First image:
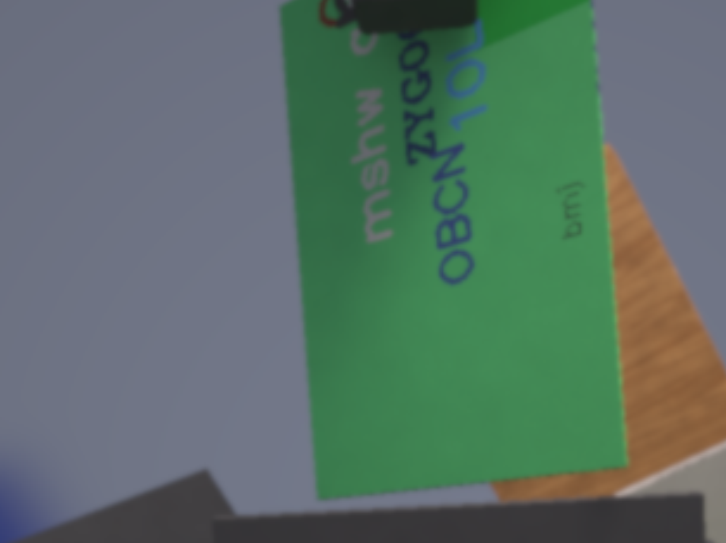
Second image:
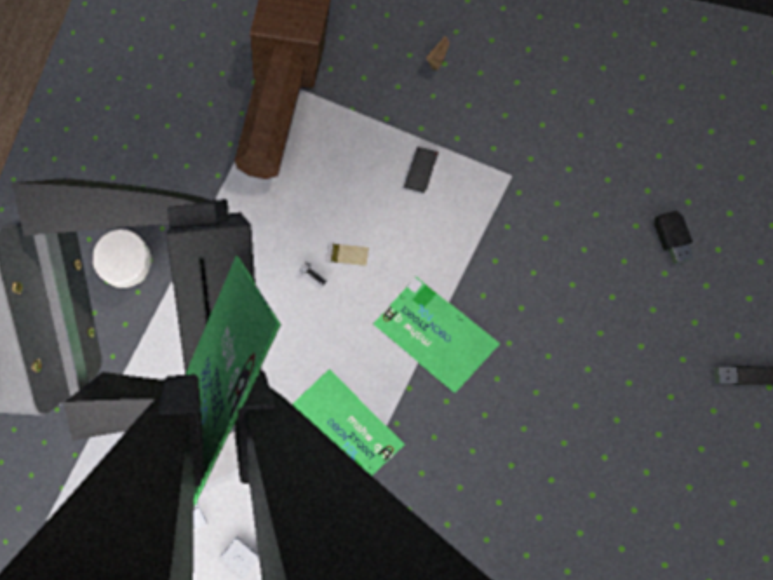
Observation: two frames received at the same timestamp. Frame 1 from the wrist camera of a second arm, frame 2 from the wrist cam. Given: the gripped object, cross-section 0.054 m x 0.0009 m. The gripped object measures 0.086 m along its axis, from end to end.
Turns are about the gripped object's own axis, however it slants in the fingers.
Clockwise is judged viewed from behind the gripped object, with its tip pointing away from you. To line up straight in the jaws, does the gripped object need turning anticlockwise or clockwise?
Anticlockwise
